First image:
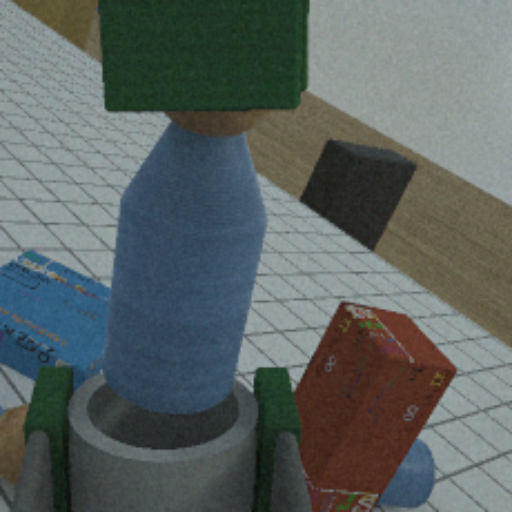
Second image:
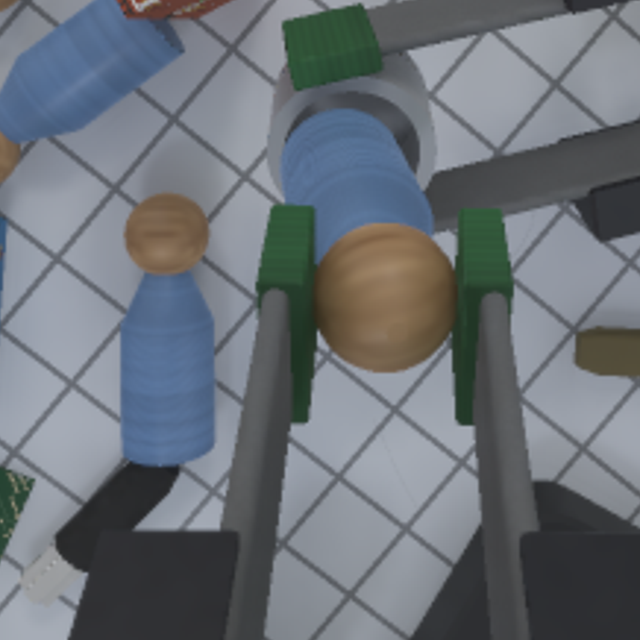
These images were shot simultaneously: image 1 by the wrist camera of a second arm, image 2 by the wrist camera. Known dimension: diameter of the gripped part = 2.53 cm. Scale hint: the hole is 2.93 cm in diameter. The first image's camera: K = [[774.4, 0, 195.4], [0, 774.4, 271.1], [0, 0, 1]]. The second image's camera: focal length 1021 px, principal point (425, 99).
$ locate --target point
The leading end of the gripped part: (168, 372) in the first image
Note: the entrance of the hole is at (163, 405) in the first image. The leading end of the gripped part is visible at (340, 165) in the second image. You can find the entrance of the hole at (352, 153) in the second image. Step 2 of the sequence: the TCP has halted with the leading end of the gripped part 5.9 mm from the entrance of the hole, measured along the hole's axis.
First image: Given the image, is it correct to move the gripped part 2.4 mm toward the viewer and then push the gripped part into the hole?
No. Tilt the gripped part's tail end 6.7 degrees to the left and 8.1 degrees away from the viewer, pivoting on its leading end. Then make that move, and push it straight in.
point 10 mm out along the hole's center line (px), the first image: (164, 359)
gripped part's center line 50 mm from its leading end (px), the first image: (208, 124)
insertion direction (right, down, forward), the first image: [-0.03, 0.93, 0.36]
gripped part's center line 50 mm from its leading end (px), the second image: (375, 268)
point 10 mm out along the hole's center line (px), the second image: (352, 176)
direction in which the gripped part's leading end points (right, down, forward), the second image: [-0.19, -0.27, 0.94]
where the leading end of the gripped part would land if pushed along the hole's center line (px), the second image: (340, 153)
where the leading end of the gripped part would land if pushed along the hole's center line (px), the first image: (167, 399)
